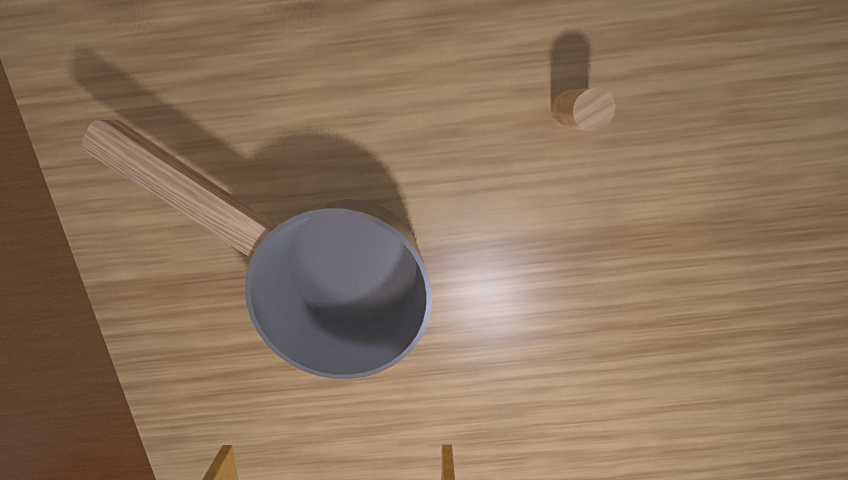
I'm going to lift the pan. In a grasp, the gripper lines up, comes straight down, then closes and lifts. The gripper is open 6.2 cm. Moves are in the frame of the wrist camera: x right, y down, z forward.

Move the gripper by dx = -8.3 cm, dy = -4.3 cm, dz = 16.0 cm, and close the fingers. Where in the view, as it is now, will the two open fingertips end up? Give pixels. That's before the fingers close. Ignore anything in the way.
(218, 279) and (309, 280)

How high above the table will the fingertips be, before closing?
3.9 cm

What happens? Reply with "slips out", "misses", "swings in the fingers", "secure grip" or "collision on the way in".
secure grip

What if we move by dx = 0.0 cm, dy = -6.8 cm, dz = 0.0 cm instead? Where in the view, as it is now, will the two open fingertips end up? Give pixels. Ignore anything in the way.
(238, 248) and (441, 248)

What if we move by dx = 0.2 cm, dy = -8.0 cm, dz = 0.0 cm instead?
(243, 209) and (446, 210)

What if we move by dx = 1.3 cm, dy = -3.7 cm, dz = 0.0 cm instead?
(280, 350) and (483, 350)

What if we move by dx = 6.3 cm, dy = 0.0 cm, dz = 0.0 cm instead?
(445, 470) and (647, 469)

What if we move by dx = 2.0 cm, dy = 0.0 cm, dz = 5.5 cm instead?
(338, 402) and (481, 402)

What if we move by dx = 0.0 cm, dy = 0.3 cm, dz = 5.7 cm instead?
(294, 407) and (435, 407)

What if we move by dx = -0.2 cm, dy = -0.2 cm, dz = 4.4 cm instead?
(279, 409) and (431, 408)
